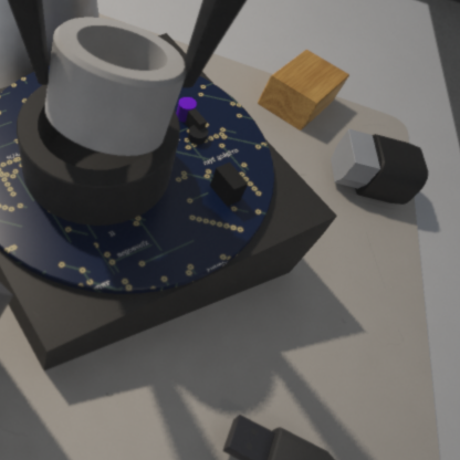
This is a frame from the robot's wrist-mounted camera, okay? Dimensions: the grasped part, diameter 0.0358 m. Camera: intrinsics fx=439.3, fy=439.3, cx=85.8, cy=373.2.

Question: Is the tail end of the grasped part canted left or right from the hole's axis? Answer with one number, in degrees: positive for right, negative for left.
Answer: 10
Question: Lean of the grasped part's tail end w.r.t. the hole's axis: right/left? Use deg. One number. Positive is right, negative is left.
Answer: 10
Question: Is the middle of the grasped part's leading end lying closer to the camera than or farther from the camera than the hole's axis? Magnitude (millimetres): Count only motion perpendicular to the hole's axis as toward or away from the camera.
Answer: 6 mm closer
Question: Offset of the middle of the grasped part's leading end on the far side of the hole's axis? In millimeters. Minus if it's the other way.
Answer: -6
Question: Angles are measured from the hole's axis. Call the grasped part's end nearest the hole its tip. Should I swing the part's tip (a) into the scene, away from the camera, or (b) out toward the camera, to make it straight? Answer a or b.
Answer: a
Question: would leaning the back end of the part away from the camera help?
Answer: no
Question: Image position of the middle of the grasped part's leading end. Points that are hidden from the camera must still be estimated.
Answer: x=105, y=119
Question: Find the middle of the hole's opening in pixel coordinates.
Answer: x=98, y=124
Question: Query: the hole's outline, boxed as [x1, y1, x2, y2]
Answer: [37, 83, 158, 169]
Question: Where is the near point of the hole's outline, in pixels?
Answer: x=95, y=169
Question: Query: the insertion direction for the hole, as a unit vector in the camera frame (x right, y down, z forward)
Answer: [-0.01, 0.38, 0.93]
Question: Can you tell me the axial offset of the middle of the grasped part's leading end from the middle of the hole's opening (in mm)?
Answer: 6
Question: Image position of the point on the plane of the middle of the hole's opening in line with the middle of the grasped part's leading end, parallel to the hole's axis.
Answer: x=104, y=137
